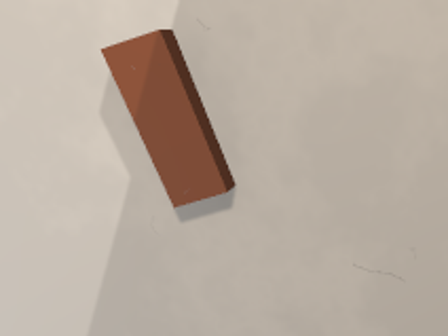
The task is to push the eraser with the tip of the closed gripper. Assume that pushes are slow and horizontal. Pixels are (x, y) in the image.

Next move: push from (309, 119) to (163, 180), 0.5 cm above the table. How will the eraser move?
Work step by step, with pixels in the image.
In the image, it goes mostly left.
The center of mass is at (173, 122).
The push's line passes below the center of mass.
Pushing left, below the center of mass, turns it clockwise.
Answer: It slides, and turns clockwise by about 55° (seen from above).
